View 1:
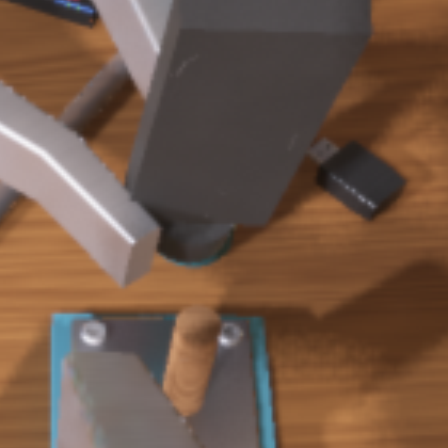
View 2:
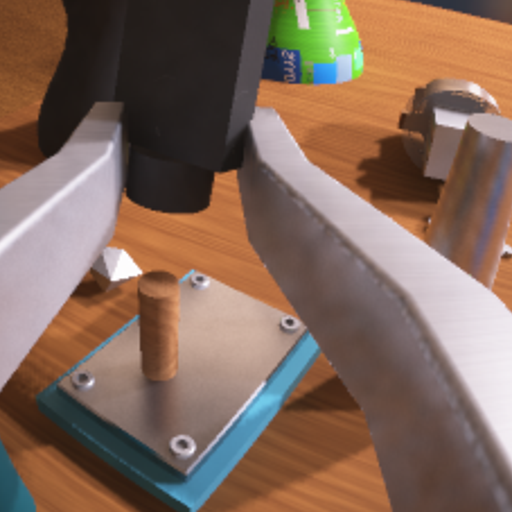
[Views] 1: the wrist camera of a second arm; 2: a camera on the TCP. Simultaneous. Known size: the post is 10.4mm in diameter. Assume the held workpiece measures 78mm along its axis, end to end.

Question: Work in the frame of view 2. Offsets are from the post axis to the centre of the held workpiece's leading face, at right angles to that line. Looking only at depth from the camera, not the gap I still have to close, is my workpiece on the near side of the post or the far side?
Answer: It's on the near side.
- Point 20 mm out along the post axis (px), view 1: (211, 272)
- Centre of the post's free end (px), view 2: (158, 283)
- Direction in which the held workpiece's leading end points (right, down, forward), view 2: [-0.16, 0.96, 0.23]
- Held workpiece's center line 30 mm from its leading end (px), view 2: (189, 53)
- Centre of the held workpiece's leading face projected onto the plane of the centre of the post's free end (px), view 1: (170, 306)
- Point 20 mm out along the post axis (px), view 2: (158, 217)
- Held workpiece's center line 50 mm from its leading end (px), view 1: (235, 101)
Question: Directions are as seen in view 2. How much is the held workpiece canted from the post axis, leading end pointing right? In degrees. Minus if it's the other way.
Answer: -7.4
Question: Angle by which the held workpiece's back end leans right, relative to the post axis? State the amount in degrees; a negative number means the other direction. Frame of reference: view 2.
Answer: +7.4
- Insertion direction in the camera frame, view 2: [-0.05, 0.89, 0.45]
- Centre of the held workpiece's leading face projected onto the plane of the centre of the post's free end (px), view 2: (166, 305)
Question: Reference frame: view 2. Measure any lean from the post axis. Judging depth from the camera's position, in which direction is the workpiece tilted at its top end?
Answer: Away from the camera's position
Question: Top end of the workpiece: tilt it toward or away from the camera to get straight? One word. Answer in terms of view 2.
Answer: toward
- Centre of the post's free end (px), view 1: (199, 325)
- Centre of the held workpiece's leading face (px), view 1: (186, 223)
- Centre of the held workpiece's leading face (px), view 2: (167, 198)
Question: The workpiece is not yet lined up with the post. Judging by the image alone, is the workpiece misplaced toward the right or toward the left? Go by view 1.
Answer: Toward the left
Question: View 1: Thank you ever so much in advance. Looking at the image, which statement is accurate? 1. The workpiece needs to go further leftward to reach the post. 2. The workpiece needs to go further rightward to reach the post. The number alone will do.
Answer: 2
